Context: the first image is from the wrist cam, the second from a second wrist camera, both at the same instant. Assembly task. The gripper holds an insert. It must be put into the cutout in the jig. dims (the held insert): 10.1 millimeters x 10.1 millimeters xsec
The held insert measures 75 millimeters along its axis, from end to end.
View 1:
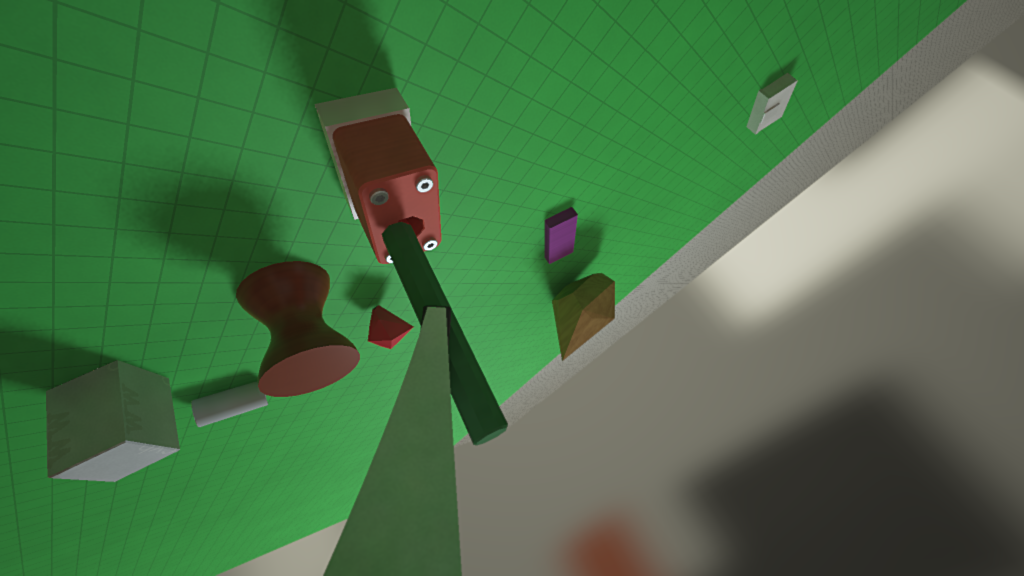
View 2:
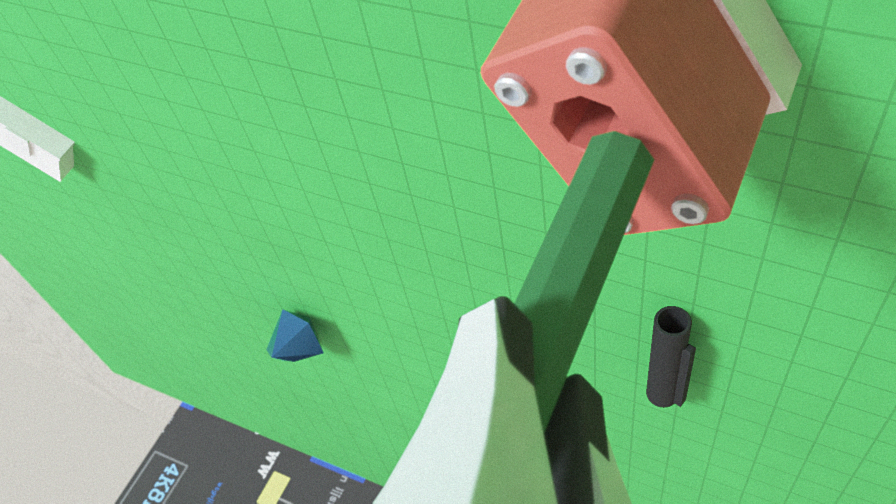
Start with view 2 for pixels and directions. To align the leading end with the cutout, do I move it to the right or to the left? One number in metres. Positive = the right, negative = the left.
-0.0064

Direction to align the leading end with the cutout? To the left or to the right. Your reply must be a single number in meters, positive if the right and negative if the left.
-0.0064

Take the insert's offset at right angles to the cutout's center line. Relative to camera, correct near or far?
Far

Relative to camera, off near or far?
Near

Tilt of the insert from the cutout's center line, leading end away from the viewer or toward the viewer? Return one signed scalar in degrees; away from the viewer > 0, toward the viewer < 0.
1

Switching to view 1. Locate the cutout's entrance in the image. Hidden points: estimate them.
(408, 229)

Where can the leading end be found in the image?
(396, 231)

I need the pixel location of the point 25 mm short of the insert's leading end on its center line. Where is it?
(423, 289)

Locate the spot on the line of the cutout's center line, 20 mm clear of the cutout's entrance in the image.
(430, 272)

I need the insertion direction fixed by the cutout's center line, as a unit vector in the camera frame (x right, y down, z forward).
[-0.47, -0.78, 0.41]

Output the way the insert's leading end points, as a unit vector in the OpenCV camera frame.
[-0.46, -0.79, 0.42]

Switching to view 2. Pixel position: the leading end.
(621, 153)

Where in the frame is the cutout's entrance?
(588, 127)

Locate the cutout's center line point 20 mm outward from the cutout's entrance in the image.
(541, 222)

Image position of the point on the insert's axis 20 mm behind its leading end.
(578, 252)

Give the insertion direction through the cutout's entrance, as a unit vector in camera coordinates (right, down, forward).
[0.42, -0.77, 0.49]

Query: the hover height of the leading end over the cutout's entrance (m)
0.0029

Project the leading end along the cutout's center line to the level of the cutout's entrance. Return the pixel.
(627, 140)

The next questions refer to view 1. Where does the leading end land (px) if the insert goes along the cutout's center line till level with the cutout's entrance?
(393, 225)
